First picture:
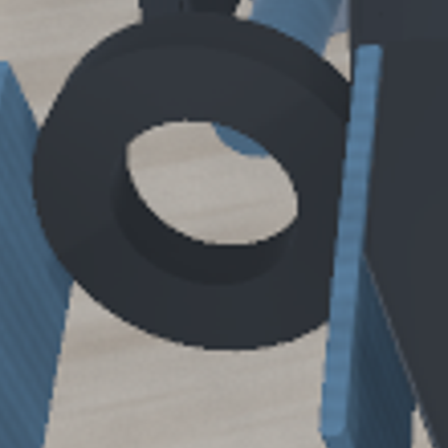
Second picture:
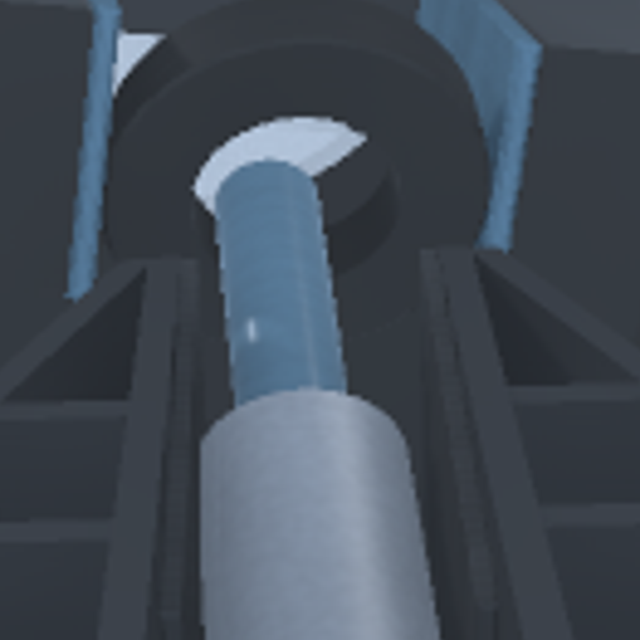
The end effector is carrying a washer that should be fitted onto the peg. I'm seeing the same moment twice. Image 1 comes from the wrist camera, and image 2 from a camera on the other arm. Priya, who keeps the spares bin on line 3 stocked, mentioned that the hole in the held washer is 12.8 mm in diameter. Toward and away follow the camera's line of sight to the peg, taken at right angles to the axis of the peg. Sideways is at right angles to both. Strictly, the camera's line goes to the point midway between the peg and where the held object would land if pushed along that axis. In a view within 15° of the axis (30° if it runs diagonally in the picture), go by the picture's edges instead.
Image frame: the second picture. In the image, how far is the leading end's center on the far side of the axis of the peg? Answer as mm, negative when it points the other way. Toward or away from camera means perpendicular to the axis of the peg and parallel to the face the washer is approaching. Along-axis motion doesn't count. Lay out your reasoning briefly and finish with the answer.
The second picture: leading end at (296, 204), peg at (266, 201)
The first picture: leading end at (218, 165), peg at (254, 119)
Let g be the gap along the axis, d the offset away from the second picture's camera, and s the offset to the right in the second picture
s ≈ 1.7 mm
In the second picture it looks -0.4 mm out along the axis: 0.62 g - 0.79 d + 0.01 s = -0.4
In the first picture it looks 3.9 mm out along the axis: 0.53 g + 0.83 d + 0.18 s = 3.9
Solving: g = 2.7 mm, d = 2.6 mm
Answer: 2.6
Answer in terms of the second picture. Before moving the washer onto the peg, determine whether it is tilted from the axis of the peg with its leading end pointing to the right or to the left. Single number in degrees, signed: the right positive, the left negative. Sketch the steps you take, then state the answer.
Leading end at (296, 204)
10 mm back along its center line: (281, 107)
If it were straight, that would be at (282, 107)
The difference has a component of 0.9 px to the left
At about 15.8 px/mm, that's 0.9 / 15.8 = 0.1 mm
Its tail end leans asin(0.1 / 10) = 1° that way, so its leading end points to the right
Answer: 1
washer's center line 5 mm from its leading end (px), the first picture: (203, 204)
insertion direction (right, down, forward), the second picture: [0.03, 0.67, -0.74]
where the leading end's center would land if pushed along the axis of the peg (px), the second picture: (299, 231)
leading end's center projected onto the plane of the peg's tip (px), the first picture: (226, 146)
